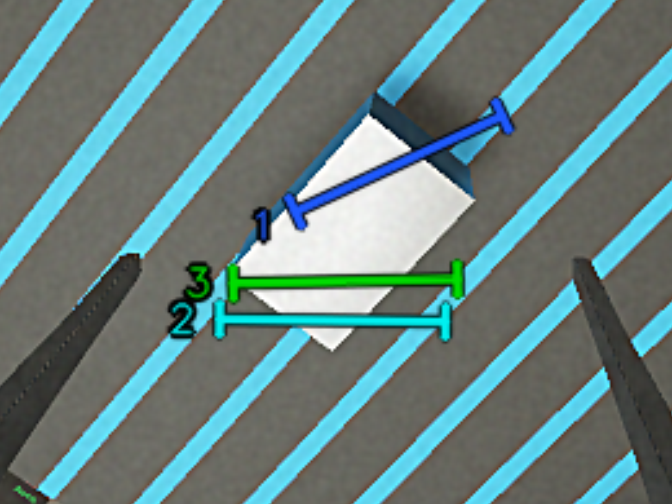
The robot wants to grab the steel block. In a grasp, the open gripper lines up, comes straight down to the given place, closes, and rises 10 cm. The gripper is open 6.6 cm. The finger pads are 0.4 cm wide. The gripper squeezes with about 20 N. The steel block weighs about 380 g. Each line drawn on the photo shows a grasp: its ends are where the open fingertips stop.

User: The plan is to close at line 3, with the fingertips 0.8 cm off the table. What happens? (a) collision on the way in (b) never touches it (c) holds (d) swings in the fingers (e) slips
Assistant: e
